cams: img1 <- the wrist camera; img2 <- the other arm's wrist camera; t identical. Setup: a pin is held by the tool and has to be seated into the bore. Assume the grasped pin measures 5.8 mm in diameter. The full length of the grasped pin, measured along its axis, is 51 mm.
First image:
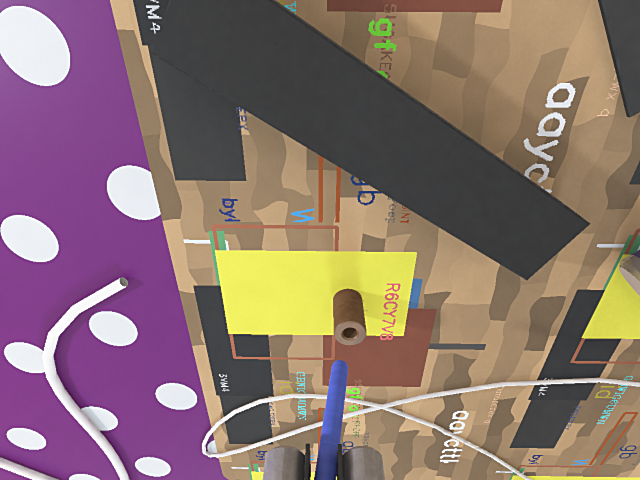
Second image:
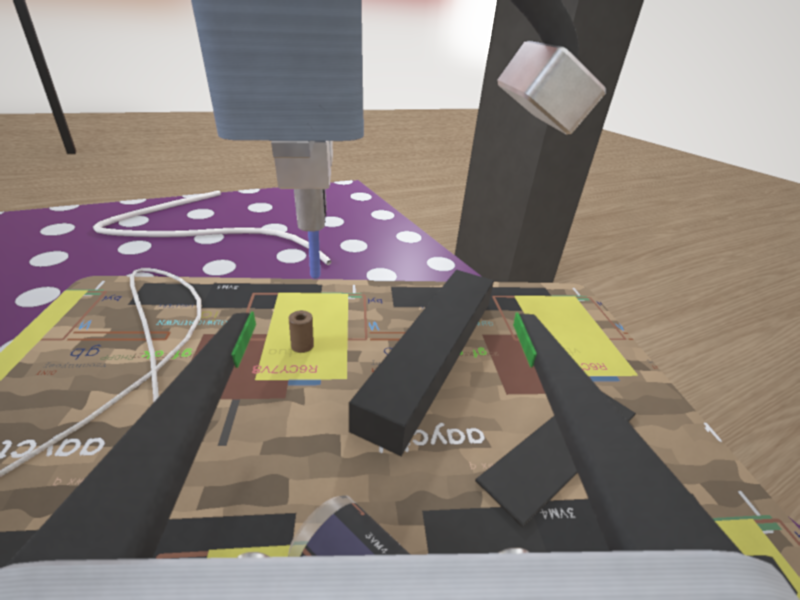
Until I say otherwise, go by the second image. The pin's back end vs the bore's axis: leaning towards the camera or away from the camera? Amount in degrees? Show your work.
If it were straight, the pin would be seen about 59° from end-on
It's seen about 67° from end-on
Its back end leans 67 - 59 = 8° away from the camera, so its tip points towards the camera
So: Away, 8°
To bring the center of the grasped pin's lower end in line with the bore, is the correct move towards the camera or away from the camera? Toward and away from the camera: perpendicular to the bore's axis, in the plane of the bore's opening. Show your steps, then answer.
The second image: tip at [315, 278], bore at [300, 316]
The first image: tip at [340, 362], bore at [350, 334]
Let g be the gap along the axis, d the offset away from the second image's camera, and s the offset to the right in the second image
s ≈ 9.7 mm
In the second image it looks 21.1 mm out along the axis: 0.81 g + 0.58 d - 0.01 s = 21.1
In the first image it looks -4.1 mm across the axis (right is positive): -1.0 d - 0.01 s = -4.1
Solving: g = 23.3 mm, d = 4.0 mm
So: Towards
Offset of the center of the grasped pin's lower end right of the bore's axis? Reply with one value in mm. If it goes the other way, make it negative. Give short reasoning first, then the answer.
Tip at [315, 278], bore at [300, 316]
Gap along the axis ≈ 23.2 mm
Pushed straight in, it lands at [316, 311]
Its miss has a component of 16.7 px right
Scale that way ≈ 1.72 px/mm
Offset = 16.7 / 1.72 = 9.7 mm
So: 9.7
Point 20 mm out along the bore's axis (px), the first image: [353, 372]
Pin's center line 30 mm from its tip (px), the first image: [329, 444]
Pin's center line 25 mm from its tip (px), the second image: [313, 236]
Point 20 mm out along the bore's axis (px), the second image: [298, 287]
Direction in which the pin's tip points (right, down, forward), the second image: [-0.04, 0.90, 0.43]
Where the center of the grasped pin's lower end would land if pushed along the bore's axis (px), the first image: [338, 317]
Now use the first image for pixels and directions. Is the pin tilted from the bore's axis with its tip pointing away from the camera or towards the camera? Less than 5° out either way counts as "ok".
ok
